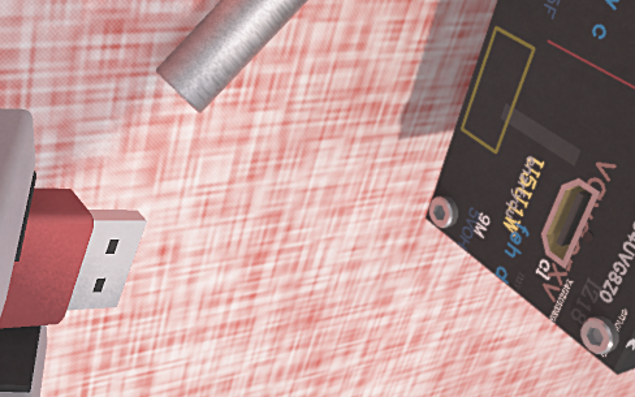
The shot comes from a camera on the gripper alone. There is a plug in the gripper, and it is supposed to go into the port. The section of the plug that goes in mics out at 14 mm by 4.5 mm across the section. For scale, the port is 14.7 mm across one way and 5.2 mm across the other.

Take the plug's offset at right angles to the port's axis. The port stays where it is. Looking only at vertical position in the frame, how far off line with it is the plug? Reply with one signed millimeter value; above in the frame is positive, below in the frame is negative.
+9.9 mm
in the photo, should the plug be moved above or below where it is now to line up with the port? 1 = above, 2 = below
2
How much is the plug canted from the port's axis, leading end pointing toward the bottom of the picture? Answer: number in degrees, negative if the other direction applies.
8
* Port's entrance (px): [566, 220]
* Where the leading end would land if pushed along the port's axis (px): [579, 161]
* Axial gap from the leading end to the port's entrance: 90.1 mm
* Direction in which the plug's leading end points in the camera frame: [0.81, -0.01, 0.58]
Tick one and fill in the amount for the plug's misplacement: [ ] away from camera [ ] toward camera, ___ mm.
Toward camera, 5.7 mm
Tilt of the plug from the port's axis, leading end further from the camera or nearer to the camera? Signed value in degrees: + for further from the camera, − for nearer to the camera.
10
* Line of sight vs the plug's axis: 57°
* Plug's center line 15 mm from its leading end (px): [24, 258]
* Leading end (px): [125, 255]
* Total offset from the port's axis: 11.4 mm
